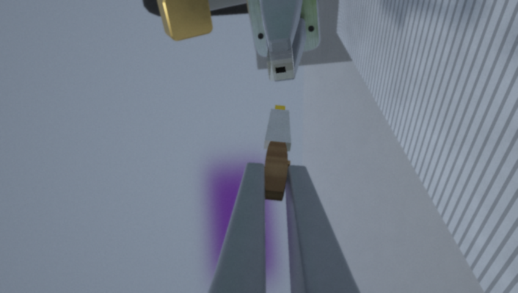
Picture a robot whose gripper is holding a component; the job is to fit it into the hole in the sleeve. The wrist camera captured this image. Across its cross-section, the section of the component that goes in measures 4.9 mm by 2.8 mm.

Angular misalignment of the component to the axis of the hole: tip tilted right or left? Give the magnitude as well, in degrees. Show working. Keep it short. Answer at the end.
Tip at [280, 107]
50 mm back along its center line: [275, 169]
If it were straight, that would be at [278, 174]
The difference has a component of 2.6 px left
At about 2.77 px/mm, that's 2.6 / 2.77 = 0.9 mm
Its tail end leans asin(0.9 / 50) = 1° that way, so its tip points right
So: Right, 1°

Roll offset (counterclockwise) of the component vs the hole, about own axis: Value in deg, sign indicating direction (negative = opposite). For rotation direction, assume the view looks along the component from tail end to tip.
-13

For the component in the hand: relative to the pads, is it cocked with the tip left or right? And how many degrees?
Right, 4°

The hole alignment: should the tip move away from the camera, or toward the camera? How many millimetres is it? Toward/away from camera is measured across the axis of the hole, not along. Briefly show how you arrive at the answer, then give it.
Tip at [280, 107], hole at [280, 69]
Gap along the axis ≈ 26.4 mm
Pushed straight in, it lands at [280, 84]
Its miss has a component of 14.5 px away from the camera
Scale that way ≈ 1.74 px/mm
Offset = 14.5 / 1.74 = 8.3 mm
So: Toward, 8.3 mm

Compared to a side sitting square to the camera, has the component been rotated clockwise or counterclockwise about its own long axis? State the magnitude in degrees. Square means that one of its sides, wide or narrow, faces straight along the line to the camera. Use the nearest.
Clockwise, 2°

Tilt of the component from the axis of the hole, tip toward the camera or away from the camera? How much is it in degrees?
Away, 2°

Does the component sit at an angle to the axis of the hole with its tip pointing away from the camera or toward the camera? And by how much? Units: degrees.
Away, 2°
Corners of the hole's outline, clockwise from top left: [275, 67], [285, 66], [286, 72], [276, 73]
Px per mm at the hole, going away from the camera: 1.8
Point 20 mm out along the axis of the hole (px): [280, 86]
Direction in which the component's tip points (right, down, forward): [0.08, -0.54, 0.84]
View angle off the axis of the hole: 23°
